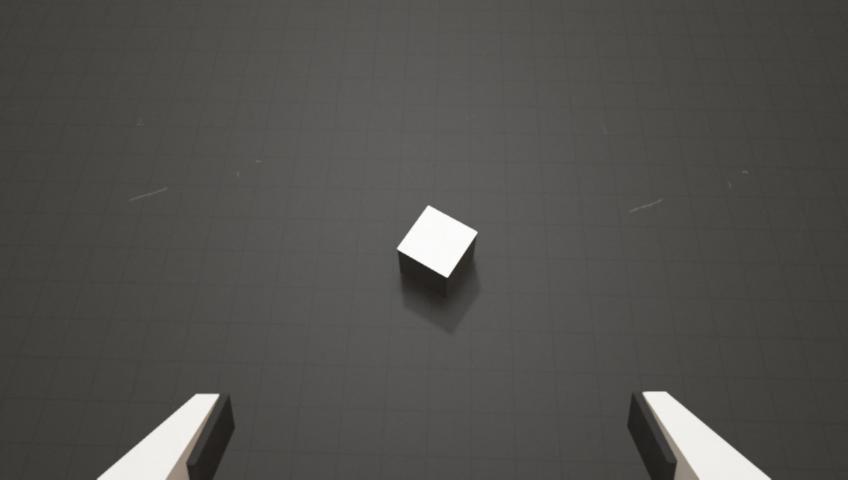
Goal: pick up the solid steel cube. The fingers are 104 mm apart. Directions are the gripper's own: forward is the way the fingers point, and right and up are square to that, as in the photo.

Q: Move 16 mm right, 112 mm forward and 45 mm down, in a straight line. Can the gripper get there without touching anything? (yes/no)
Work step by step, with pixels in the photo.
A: Path of the gripper's tip: [430, 409] to [464, 330]
Height above the table: 105 mm to -1 mm
After 116 mm, a finger hits the table at [348, 343].
Answer: no
